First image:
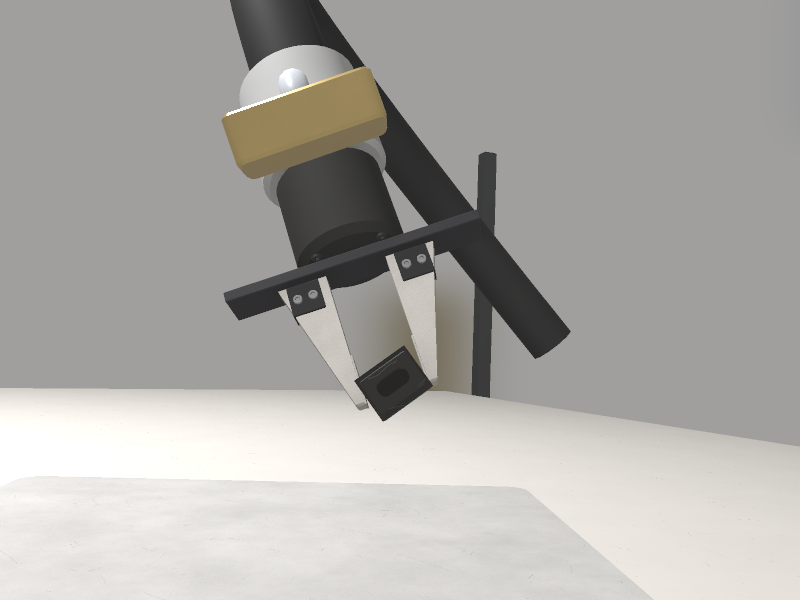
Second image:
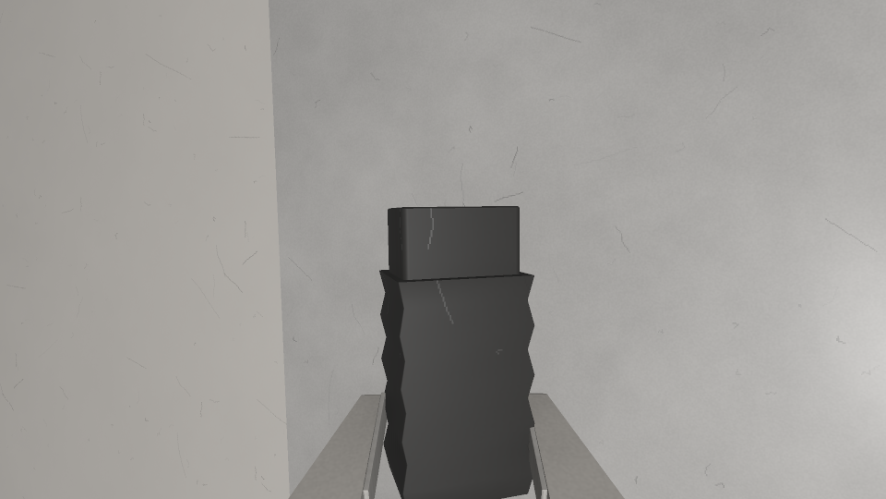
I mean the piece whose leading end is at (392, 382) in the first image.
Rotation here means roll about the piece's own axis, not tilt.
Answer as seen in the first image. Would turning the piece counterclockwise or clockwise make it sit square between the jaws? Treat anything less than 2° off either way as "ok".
Clockwise
